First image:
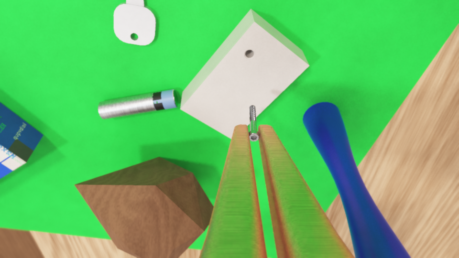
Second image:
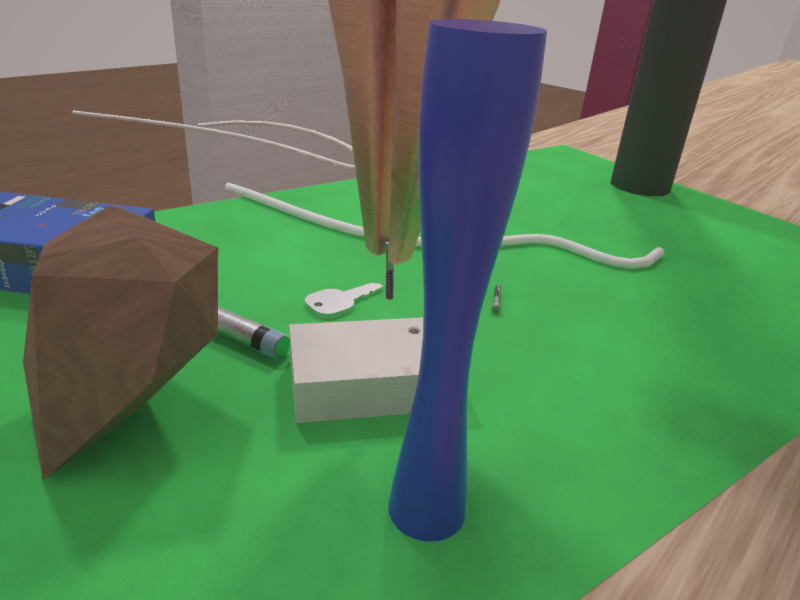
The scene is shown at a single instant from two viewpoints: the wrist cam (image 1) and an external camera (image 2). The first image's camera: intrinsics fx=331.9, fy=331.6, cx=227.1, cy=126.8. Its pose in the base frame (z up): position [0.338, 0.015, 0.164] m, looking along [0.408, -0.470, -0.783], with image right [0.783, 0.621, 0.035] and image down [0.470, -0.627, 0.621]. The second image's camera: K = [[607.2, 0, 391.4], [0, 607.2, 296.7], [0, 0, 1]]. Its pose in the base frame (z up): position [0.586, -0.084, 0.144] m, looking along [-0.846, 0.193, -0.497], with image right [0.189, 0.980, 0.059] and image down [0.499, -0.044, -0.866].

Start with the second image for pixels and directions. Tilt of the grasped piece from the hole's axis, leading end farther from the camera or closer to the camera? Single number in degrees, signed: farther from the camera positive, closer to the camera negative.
-2.4
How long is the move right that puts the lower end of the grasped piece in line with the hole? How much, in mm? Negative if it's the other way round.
10.0
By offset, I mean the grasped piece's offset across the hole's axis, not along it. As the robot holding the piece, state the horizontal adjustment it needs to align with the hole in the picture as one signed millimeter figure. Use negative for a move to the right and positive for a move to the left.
-10.0 mm
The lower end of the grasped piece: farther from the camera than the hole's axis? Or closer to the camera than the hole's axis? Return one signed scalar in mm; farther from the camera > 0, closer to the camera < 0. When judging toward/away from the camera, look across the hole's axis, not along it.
-13.2
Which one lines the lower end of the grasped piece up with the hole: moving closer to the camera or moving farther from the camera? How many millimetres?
13.2 mm farther
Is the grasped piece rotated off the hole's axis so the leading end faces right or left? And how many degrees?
2.9° right
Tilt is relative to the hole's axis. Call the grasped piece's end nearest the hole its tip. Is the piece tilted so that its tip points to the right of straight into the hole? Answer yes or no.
yes
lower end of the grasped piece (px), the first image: (252, 107)
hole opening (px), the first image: (249, 54)
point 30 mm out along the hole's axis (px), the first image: (256, 87)
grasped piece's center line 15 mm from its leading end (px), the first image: (253, 127)
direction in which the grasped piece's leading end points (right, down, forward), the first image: [0.03, -0.62, 0.78]
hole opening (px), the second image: (414, 330)
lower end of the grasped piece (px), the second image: (389, 298)
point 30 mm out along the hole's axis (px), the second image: (420, 260)
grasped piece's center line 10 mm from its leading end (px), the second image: (389, 272)
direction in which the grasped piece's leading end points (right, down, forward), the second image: [-0.01, 0.89, 0.46]
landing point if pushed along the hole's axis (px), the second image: (386, 347)
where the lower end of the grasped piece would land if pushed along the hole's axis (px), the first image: (248, 84)
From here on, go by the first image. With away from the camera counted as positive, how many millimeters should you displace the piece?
-16.3 mm
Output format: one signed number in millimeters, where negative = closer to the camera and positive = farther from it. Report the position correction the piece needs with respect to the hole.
-16.3
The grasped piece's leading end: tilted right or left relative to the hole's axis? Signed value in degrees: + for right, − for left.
3.7
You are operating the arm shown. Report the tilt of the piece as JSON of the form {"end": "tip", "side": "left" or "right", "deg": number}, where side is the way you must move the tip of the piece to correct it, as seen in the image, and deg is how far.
{"end": "tip", "side": "left", "deg": 3.7}
